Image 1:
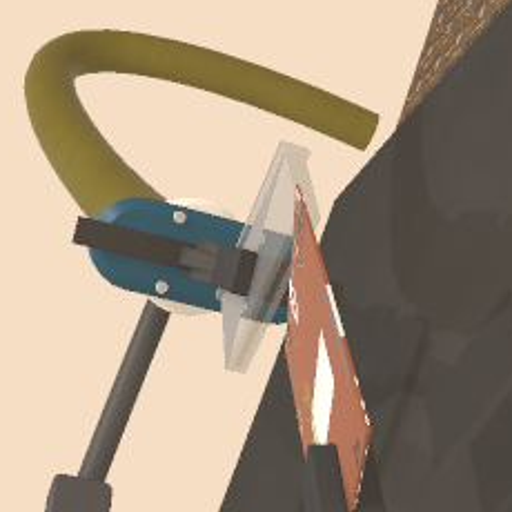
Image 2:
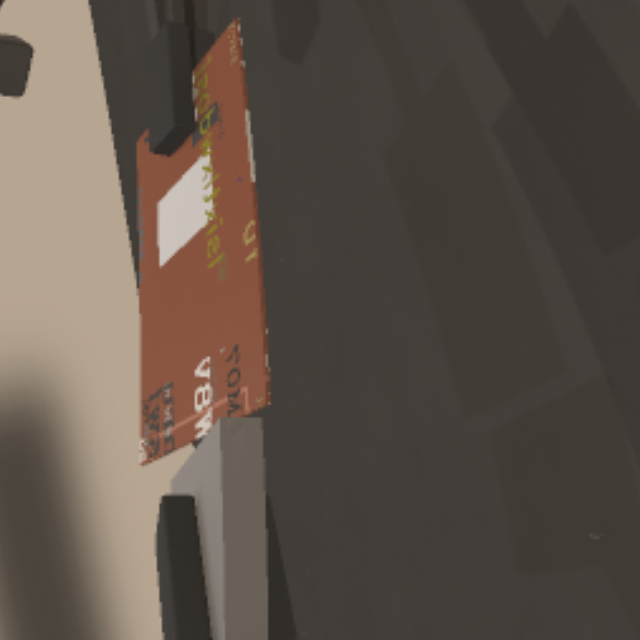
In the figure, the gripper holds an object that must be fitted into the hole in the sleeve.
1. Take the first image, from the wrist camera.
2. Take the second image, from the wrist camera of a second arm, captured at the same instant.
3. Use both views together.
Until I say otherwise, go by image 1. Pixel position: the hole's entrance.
[269, 299]
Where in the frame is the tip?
[291, 272]
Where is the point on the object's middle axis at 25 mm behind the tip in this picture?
[305, 330]
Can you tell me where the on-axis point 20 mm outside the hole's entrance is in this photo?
[275, 345]
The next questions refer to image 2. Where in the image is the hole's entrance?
[208, 455]
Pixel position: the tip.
[197, 439]
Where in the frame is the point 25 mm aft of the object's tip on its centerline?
[194, 322]
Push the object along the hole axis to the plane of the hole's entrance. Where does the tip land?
[198, 468]
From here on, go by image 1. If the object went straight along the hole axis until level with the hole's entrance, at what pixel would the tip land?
[289, 260]
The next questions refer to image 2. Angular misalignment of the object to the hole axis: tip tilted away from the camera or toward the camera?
Toward
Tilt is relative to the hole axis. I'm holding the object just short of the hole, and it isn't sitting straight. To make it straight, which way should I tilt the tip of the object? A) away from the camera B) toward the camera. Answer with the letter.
A
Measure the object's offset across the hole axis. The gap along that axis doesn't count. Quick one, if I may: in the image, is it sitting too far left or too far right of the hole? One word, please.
left
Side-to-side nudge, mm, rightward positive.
2 mm
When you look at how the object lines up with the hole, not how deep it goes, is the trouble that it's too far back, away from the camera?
Yes
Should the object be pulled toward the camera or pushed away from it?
pulled
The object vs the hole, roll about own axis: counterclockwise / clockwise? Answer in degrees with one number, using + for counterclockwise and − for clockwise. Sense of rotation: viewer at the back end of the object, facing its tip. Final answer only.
19
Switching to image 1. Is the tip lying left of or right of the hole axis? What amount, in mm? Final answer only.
Right, 7 mm
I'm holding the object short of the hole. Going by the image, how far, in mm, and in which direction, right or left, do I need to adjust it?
7 mm, left
